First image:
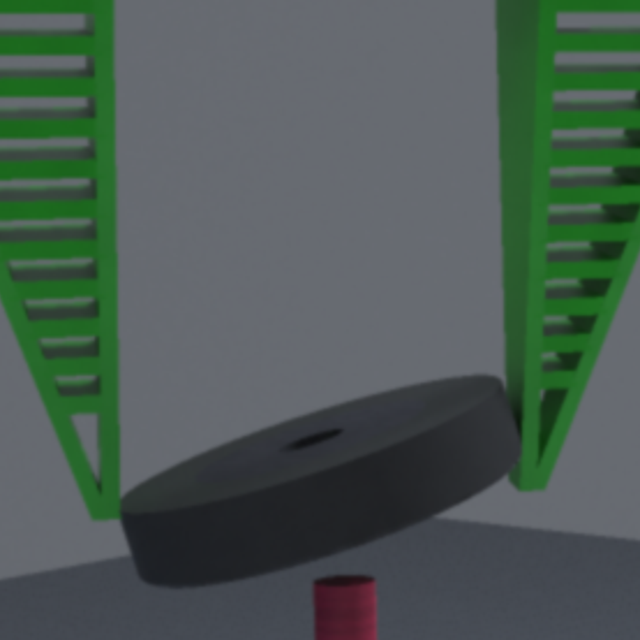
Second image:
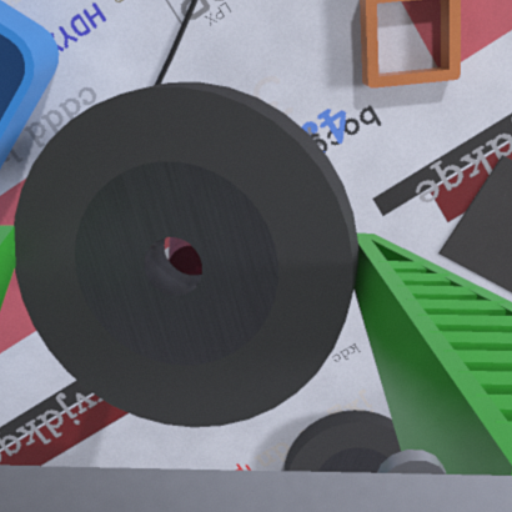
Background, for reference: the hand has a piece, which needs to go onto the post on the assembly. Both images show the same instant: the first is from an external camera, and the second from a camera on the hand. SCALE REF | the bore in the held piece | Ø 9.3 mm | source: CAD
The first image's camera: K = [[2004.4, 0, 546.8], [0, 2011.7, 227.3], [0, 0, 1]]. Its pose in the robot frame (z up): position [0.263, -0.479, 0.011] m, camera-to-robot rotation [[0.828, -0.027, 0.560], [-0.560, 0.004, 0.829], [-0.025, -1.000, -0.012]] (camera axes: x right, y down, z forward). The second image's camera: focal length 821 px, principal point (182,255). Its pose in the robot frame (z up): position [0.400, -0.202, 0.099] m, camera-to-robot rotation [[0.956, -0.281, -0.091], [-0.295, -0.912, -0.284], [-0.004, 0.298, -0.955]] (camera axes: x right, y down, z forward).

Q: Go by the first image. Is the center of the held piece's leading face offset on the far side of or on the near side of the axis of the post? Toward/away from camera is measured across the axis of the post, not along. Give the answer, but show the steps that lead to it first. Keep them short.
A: The first image: leading end at (334,513), post at (344,580)
The second image: leading end at (191,248), post at (191,267)
Let g be the gap along the axis, d the offset away from the first image's camera, and s the offset to the right in the first image
s ≈ -1.1 mm
In the first image it looks 8.9 mm out along the axis: 0.98 g + 0.18 d = 8.9
In the second image it looks -3.1 mm out along the axis: 0.31 g - 0.93 d + 0.2 s = -3.1
Solving: g = 8.0 mm, d = 5.8 mm
=> far side

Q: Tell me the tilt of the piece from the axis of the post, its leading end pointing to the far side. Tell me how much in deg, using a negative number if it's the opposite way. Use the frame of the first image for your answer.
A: +2

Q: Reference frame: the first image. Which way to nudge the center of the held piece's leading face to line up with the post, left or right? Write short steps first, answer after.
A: Leading end at (334,513), post at (344,580)
Gap along the axis ≈ 8.0 mm
Pushed straight on, it lands at (335,573)
Its miss has a component of 8.5 px left
Scale that way ≈ 7.54 px/mm
Offset = 8.5 / 7.54 = 1.1 mm
=> right

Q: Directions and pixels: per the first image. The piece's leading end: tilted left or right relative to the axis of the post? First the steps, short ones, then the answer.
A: Leading end at (334,513)
10 mm back along its center line: (311,443)
If it were straight, that would be at (332,439)
The difference has a component of 20.4 px left
At about 7.48 px/mm, that's 20.4 / 7.48 = 2.7 mm
Its rear end leans asin(2.7 / 10) = 16° that way, so its leading end points right
=> right

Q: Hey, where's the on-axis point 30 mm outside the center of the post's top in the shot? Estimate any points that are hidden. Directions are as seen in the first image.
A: (338,352)

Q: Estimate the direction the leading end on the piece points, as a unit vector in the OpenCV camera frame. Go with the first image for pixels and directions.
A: [0.29, 0.95, 0.08]

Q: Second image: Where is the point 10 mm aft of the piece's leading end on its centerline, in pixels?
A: (173,266)

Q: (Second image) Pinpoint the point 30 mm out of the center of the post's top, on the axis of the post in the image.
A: (192,334)

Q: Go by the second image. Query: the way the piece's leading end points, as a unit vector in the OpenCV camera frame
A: [0.28, -0.27, 0.92]

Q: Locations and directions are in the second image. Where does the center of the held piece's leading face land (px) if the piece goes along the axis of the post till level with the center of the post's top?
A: (191,235)

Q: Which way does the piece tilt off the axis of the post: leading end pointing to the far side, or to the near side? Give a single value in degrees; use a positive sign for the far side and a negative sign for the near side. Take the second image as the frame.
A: +1
